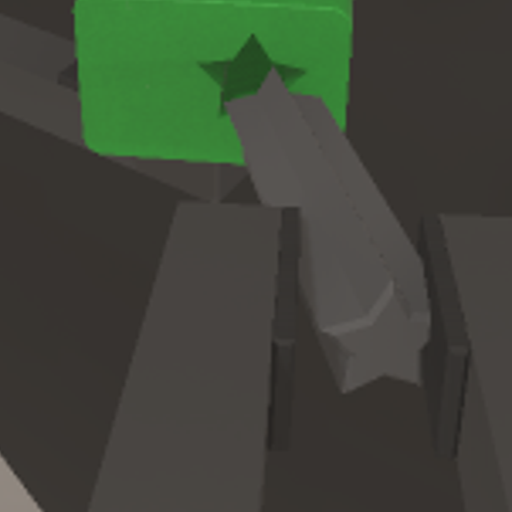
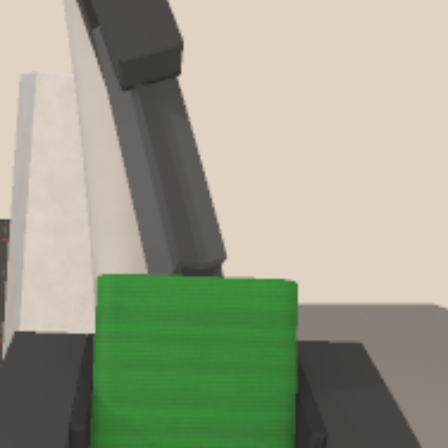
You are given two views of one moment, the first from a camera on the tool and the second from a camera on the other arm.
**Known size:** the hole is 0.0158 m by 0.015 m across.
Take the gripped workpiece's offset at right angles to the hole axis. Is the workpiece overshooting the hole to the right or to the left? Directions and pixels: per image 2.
right
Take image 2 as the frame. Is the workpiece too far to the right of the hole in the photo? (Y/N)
Y
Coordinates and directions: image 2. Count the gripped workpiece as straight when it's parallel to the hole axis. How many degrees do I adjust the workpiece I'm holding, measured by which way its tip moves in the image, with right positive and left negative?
-13.5°
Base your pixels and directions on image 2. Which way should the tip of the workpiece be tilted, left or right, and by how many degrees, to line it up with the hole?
Left, 13.5 degrees
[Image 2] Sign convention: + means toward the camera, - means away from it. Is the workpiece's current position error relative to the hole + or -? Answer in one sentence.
The error is -.
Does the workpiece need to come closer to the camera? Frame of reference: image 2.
Yes.
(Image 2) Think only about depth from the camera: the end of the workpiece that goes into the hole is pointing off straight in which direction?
Toward the camera
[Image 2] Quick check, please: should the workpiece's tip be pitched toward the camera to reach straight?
No
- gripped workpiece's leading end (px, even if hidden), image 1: (271, 112)
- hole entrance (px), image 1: (252, 82)
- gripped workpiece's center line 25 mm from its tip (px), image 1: (311, 192)
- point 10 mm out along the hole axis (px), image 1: (245, 124)
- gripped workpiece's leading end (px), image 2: (193, 278)
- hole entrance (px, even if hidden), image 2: (182, 301)
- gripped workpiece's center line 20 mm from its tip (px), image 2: (168, 179)
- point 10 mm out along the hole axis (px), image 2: (183, 242)
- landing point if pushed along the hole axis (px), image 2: (192, 304)
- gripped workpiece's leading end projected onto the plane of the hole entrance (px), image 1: (273, 94)
